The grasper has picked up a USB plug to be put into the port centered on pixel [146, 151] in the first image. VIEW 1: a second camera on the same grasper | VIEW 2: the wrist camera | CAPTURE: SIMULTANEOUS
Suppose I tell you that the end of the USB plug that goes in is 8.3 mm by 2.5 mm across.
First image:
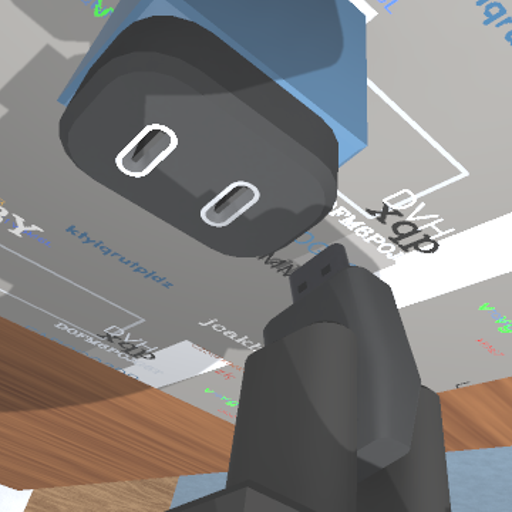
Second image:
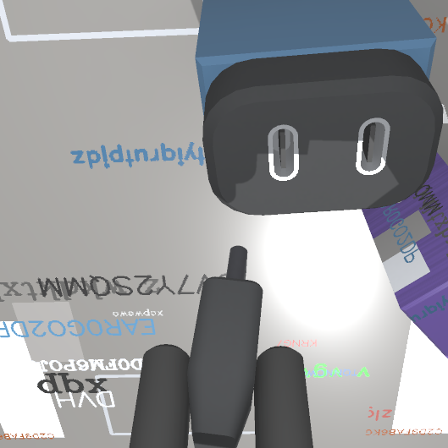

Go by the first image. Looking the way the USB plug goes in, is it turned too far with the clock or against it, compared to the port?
With it
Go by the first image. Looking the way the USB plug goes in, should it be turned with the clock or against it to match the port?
Against it
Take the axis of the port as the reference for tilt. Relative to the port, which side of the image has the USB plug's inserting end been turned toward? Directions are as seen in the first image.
Left
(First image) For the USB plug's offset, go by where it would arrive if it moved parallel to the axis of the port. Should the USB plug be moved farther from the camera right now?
No
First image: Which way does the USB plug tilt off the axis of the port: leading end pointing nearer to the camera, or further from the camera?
Further
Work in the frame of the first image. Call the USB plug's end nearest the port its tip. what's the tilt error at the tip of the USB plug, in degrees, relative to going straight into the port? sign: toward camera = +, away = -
-5°
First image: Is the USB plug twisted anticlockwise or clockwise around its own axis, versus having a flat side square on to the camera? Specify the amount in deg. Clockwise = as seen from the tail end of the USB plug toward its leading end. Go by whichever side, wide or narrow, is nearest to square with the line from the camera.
Anticlockwise, 33°
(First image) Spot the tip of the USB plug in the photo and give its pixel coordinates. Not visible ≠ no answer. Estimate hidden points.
(316, 262)
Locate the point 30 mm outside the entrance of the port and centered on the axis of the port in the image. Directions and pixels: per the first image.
(62, 359)
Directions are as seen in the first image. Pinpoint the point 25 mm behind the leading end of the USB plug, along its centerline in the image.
(360, 462)
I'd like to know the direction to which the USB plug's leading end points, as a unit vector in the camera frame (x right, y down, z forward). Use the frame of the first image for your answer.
[-0.21, -0.62, 0.75]
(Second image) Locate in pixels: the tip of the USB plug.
(238, 260)
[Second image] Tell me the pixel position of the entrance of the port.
(372, 147)
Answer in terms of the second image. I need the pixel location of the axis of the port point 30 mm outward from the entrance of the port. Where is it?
(431, 311)
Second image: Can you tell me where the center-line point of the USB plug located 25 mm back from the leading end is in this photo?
(214, 442)
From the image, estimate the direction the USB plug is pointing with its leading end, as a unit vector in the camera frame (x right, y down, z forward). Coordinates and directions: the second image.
[0.12, -0.78, 0.62]
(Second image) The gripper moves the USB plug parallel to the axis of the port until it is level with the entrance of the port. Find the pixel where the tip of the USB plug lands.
(238, 207)
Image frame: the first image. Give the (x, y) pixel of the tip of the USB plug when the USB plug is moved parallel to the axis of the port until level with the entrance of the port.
(321, 195)
